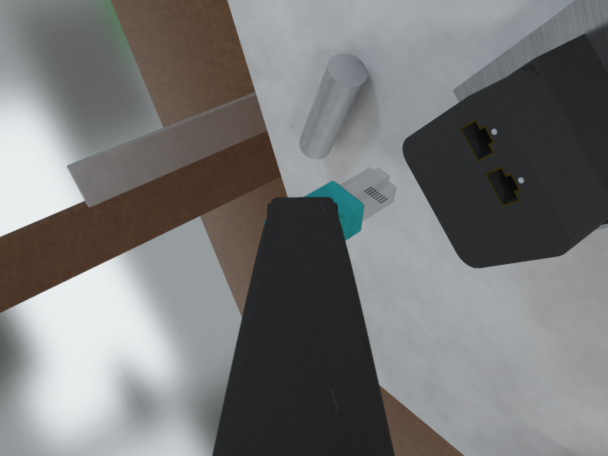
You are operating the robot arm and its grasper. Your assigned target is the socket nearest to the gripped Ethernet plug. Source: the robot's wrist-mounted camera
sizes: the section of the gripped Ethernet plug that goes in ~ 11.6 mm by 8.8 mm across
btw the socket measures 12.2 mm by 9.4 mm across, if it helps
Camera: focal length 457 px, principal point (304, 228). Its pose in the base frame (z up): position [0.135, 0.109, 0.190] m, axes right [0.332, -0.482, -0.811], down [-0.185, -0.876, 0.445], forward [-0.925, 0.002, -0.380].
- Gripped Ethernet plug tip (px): (382, 184)
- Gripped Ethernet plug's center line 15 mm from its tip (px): (347, 205)
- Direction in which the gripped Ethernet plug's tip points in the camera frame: [0.78, -0.47, 0.43]
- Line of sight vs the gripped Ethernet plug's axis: 54 deg
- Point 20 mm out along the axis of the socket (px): (436, 163)
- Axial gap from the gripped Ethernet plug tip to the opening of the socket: 4.1 cm
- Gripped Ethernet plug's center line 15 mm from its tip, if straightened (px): (345, 204)
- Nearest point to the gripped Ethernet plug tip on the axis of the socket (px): (389, 189)
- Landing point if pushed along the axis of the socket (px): (469, 136)
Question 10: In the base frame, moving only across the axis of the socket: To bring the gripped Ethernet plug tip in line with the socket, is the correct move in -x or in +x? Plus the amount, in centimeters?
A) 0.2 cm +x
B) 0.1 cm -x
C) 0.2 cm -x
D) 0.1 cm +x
A
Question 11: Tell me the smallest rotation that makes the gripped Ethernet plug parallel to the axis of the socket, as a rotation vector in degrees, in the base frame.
[-2, -3, 0]
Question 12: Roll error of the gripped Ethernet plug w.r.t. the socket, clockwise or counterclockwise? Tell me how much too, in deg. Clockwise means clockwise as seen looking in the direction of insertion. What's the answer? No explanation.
Counterclockwise, 36 deg
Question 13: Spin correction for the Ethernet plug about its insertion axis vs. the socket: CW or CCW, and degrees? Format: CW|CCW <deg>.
CW 36
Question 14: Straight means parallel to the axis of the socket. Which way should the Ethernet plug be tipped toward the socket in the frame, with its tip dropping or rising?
dropping
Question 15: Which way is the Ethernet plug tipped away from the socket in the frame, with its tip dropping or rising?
rising
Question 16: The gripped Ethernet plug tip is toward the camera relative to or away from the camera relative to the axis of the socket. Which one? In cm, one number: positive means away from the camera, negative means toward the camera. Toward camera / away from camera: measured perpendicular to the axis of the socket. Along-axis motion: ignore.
0.2
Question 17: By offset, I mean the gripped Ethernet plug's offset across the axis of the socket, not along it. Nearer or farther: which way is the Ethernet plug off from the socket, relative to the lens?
Farther
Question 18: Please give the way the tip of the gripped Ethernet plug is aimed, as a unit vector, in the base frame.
[-0.05, 0.04, -1.00]
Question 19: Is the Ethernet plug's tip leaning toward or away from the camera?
It's leaning away from the camera.
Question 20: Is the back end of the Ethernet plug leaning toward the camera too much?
Yes
